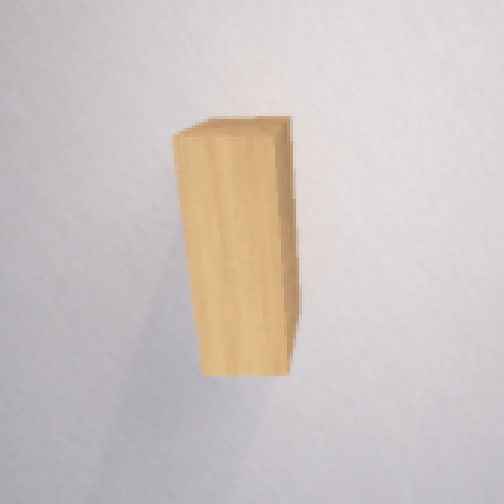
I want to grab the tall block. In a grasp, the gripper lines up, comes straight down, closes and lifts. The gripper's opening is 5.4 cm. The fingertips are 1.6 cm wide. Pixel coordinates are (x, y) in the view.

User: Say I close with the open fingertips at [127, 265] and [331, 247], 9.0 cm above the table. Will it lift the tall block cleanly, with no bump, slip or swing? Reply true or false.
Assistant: false
